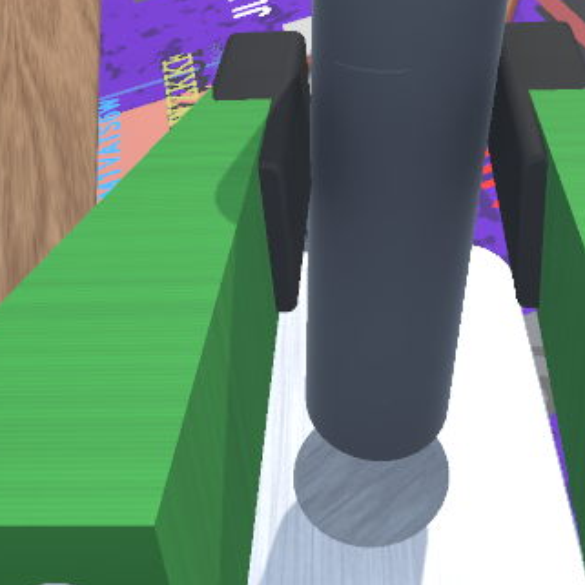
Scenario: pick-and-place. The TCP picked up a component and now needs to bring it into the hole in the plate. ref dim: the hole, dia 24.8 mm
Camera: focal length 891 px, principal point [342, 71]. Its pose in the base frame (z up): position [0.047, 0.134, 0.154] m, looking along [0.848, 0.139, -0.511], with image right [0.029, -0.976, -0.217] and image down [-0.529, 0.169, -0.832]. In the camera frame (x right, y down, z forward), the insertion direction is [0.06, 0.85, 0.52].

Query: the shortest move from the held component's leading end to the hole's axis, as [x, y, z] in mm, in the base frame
[-3.7, 1.5, 0.3]

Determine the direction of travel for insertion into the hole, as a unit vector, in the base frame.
[-0.01, 0.16, -0.99]

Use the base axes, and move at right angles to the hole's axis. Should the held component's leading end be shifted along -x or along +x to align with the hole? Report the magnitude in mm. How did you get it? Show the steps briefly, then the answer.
Move right ≈ -1.7 mm, along [0.06, -0.99, -0.16]
Move farther from the camera ≈ -3.6 mm, along [1.00, 0.06, 0.00]
x: -1.7 × 0.06 + -3.6 × 1.0 = -3.7 mm
=> -x, 3.7 mm

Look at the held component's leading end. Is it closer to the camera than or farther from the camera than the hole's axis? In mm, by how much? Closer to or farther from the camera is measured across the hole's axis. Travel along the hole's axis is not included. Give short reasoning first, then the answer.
Tip at [376, 397], hole at [370, 471]
Gap along the axis ≈ 13.0 mm
Pushed straight in, it lands at [380, 450]
Its miss has a component of 20.3 px farther from the camera
Scale that way ≈ 5.58 px/mm
Offset = 20.3 / 5.58 = 3.6 mm
=> farther, 3.6 mm

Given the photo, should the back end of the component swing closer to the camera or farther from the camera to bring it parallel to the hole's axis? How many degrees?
farther, 1 degree

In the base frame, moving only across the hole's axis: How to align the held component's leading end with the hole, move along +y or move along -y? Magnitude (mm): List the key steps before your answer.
Move right ≈ -1.7 mm, along [0.06, -0.99, -0.16]
Move farther from the camera ≈ -3.6 mm, along [1.00, 0.06, 0.00]
y: -1.7 × -0.99 + -3.6 × 0.06 = 1.5 mm
=> +y, 1.5 mm

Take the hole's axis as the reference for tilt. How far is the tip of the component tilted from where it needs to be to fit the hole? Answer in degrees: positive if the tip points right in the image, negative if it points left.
-5°

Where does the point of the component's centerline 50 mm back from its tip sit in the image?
[398, 134]

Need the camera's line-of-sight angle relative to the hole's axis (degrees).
34 degrees

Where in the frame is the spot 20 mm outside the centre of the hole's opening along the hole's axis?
[364, 387]

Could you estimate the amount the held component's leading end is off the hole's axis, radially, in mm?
4.0 mm
